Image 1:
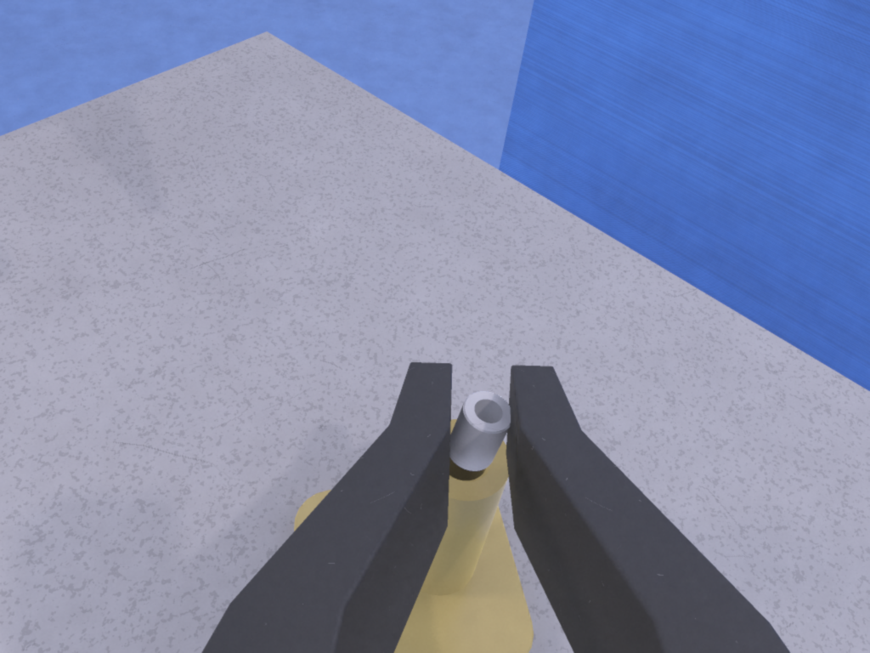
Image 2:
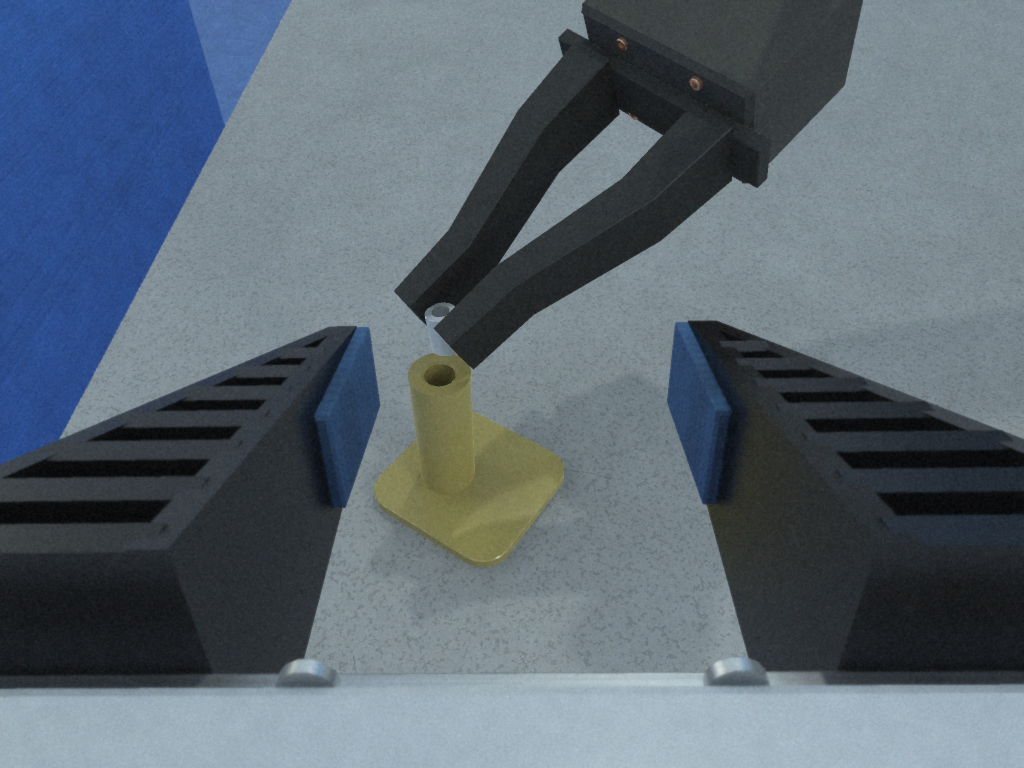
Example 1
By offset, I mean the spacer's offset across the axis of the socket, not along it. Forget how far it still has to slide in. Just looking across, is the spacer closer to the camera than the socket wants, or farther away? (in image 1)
closer
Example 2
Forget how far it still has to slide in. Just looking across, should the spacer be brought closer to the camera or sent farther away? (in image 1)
farther away
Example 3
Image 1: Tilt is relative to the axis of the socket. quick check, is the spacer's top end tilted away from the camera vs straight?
yes
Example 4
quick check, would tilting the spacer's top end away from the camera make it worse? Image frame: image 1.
yes
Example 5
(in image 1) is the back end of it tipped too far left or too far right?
right
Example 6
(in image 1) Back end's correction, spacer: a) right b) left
b
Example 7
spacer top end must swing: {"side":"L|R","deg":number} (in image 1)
{"side":"L","deg":6}
